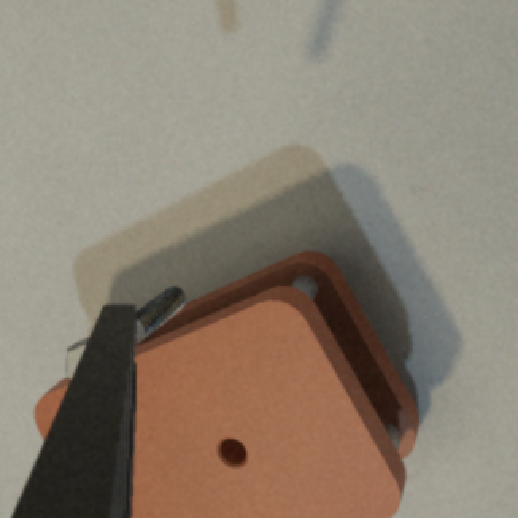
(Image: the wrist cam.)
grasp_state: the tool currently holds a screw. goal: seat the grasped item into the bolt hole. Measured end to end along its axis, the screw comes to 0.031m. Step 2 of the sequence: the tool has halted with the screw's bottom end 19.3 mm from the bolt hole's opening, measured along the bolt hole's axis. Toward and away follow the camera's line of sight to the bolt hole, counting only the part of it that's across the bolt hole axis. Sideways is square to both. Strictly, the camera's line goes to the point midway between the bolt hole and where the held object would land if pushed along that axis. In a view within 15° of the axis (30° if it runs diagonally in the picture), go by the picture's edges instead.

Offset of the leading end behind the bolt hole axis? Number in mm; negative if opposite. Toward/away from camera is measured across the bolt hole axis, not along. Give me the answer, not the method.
-31.3
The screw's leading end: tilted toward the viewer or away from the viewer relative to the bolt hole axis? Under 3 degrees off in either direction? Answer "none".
away
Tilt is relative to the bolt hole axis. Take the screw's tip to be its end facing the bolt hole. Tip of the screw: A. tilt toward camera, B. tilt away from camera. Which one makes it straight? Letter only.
A
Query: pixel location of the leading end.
(175, 297)
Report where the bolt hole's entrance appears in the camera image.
(232, 452)
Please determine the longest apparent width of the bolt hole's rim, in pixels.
29 px
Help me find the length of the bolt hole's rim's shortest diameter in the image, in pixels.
23 px
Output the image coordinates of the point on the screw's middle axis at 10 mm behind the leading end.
(150, 316)
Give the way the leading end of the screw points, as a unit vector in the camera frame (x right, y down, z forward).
[0.38, -0.09, 0.92]
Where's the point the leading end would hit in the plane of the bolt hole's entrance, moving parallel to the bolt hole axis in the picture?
(216, 256)
